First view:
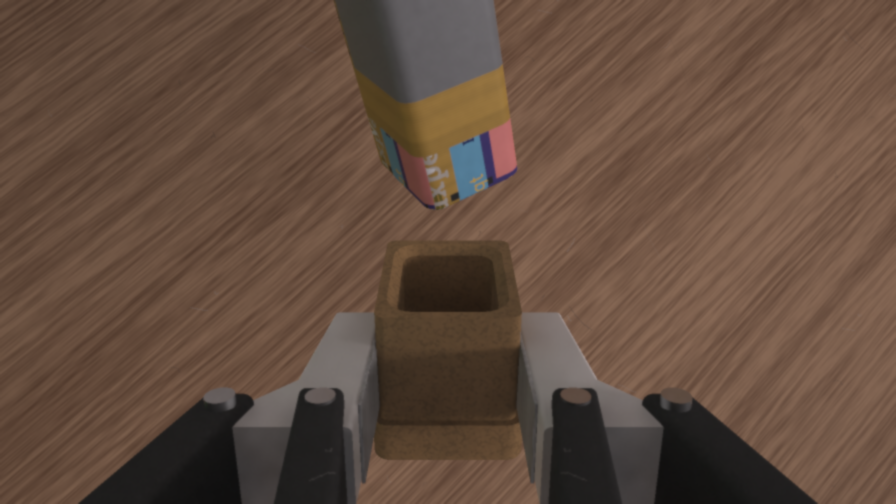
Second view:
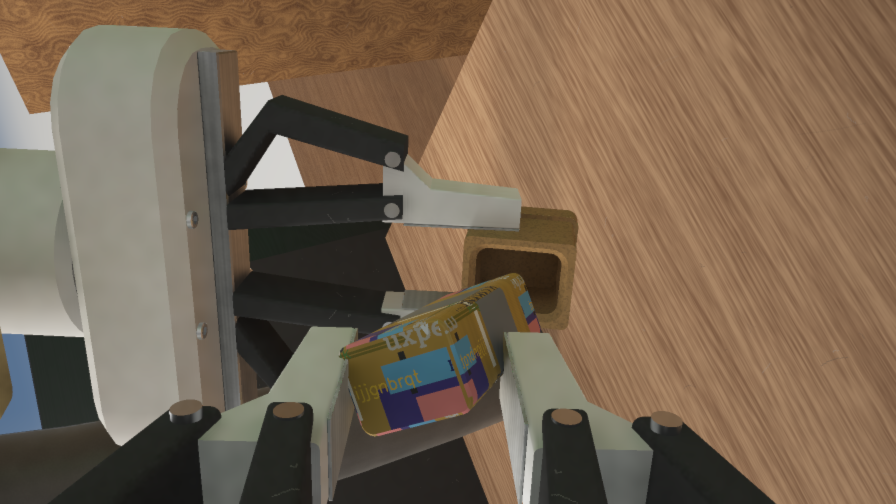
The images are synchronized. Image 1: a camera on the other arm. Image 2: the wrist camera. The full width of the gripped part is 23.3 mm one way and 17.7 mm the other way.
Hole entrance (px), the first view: (447, 274)
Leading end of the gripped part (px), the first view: (446, 166)
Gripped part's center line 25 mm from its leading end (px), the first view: (415, 28)
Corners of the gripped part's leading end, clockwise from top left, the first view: (381, 160), (457, 127), (519, 173), (433, 213)
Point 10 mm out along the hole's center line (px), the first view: (447, 229)
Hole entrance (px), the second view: (516, 283)
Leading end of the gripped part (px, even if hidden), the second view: (491, 315)
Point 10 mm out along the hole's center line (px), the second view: (515, 296)
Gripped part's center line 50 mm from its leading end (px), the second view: (415, 370)
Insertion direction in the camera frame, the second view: [0.14, -0.32, 0.94]
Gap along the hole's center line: 24.6 mm
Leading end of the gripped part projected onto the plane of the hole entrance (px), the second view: (497, 281)
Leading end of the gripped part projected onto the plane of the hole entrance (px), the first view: (446, 288)
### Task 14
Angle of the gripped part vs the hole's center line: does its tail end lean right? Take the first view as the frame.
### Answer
No
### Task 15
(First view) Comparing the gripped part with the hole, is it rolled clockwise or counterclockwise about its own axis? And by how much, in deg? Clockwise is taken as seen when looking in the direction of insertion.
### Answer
Counterclockwise, 26.6 degrees
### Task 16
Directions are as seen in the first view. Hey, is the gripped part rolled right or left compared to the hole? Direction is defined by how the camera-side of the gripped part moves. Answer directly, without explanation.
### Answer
Right
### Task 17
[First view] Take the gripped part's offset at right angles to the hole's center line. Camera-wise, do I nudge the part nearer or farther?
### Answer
farther
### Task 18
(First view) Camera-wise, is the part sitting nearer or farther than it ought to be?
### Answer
nearer
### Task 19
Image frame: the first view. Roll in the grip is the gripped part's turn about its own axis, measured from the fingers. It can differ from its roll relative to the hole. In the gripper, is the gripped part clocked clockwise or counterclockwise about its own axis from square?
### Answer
Counterclockwise
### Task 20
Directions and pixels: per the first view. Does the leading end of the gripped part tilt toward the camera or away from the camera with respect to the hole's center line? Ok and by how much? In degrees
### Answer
Away, 12.9 degrees
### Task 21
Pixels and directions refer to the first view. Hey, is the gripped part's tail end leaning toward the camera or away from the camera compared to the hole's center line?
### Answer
Toward
